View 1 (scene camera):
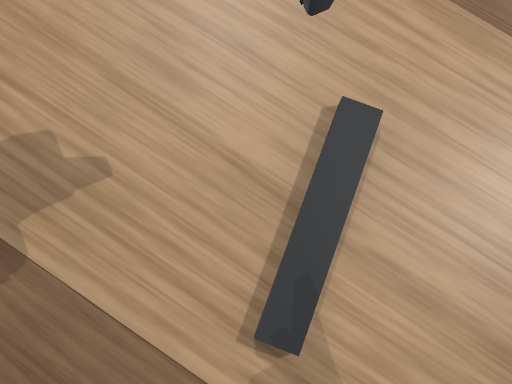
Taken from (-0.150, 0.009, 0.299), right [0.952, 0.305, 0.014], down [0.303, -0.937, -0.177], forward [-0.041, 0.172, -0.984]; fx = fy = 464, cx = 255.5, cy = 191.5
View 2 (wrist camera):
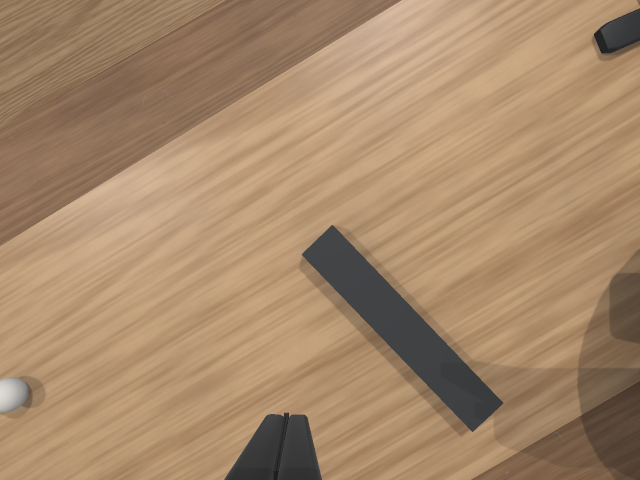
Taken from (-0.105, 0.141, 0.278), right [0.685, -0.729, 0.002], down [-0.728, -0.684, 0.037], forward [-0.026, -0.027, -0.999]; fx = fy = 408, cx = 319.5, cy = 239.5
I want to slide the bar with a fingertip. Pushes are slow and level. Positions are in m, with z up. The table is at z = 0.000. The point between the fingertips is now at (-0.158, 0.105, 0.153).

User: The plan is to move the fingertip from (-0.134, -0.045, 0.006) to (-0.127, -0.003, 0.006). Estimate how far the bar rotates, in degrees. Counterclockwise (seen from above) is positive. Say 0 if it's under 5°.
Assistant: 0
